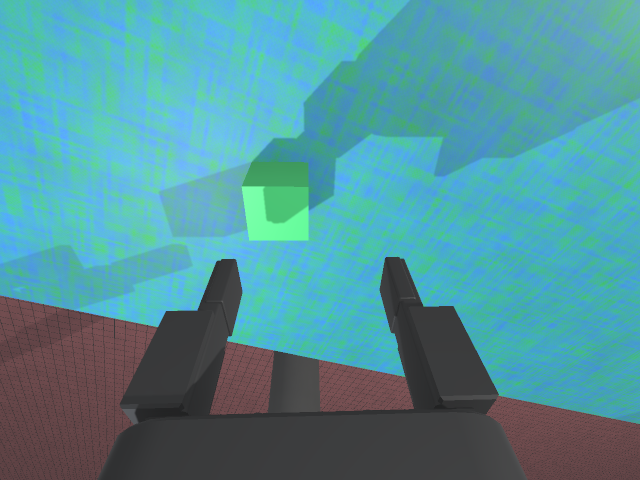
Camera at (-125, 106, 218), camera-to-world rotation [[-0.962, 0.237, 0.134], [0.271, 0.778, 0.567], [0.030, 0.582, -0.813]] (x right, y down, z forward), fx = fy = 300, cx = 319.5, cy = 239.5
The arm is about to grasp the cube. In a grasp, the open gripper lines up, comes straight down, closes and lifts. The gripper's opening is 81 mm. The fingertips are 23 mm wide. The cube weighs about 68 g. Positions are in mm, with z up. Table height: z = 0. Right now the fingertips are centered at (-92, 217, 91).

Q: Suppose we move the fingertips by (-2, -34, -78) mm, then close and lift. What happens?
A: It's held firmly, and lifts cleanly.
